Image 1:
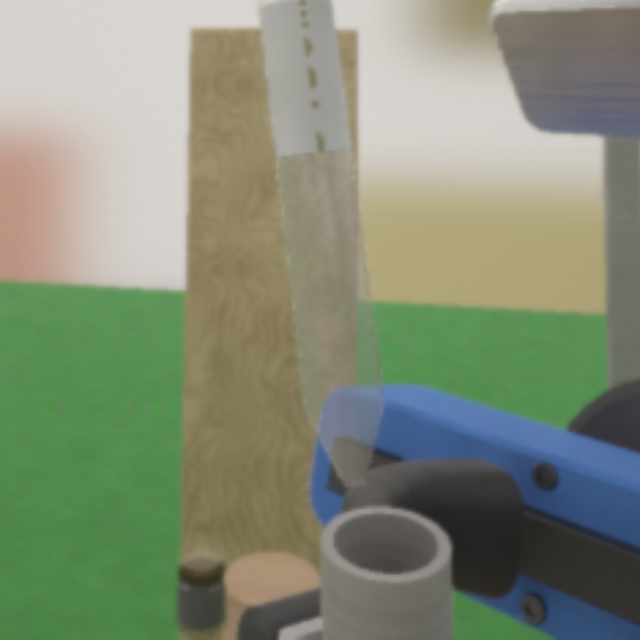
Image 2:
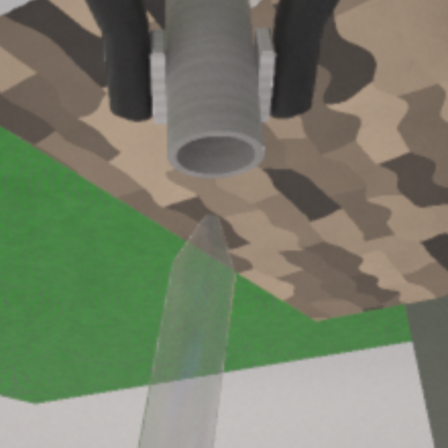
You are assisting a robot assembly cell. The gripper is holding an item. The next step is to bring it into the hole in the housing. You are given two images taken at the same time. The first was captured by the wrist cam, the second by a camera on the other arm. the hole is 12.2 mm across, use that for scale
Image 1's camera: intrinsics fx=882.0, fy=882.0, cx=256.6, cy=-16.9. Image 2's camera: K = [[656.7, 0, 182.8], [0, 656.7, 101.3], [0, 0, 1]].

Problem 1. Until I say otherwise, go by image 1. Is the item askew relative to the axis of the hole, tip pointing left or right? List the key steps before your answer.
Tip at (354, 483)
50 mm back along its center line: (300, 49)
If it were straight, that would be at (348, 42)
The difference has a component of 50.7 px left
At about 8.28 px/mm, that's 50.7 / 8.28 = 6.1 mm
Its tail end leans asin(6.1 / 50) = 7° that way, so its tip points right
Answer: Right
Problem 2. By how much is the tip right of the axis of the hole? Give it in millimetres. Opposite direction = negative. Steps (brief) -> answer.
Tip at (354, 483), hole at (385, 541)
Gap along the axis ≈ 8.1 mm
Pushed straight in, it lands at (355, 557)
Its miss has a component of 30.4 px left
Scale that way ≈ 8.79 px/mm
Offset = 30.4 / 8.79 = 3.5 mm
Answer: -3.5
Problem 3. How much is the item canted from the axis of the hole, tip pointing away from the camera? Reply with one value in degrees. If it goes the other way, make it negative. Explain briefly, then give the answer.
If it were straight, the item would be seen about 63° from end-on
It's seen about 72° from end-on
Its tail end leans 72 - 63 = 9° farther from the camera, so its tip points closer to the camera
Answer: -9
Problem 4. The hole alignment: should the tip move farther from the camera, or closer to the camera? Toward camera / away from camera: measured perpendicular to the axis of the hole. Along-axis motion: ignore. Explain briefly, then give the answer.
Image 1: tip at (354, 483), hole at (385, 541)
Image 2: tip at (211, 218), hole at (215, 156)
Let g be the gap along the axis, d the offset away from image 1's camera, and s the offset to the right in image 1
s ≈ -3.5 mm
In image 1 it looks 5.4 mm out along the axis: 0.87 g + 0.49 d + 0.01 s = 5.4
In image 2 it looks 9.4 mm out along the axis: 0.88 g - 0.4 d - 0.25 s = 9.4
Solving: g = 8.2 mm, d = -3.4 mm
Answer: Farther
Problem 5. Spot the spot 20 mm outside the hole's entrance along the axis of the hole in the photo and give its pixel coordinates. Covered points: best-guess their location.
(382, 366)
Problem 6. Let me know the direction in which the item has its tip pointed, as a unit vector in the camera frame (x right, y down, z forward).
[0.11, 0.97, -0.21]
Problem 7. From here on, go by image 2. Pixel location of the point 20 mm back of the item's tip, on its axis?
(190, 351)
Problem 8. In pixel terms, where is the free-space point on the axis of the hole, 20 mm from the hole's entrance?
(222, 284)
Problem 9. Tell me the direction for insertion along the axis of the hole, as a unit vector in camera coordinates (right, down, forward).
[-0.02, -0.83, 0.55]
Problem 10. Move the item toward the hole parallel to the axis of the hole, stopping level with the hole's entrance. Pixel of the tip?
(209, 170)
